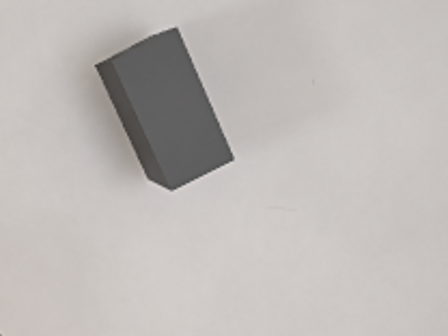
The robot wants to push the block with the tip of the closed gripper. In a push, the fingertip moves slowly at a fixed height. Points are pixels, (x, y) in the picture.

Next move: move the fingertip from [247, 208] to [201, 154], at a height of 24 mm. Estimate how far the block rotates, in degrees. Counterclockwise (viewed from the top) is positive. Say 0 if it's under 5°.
0
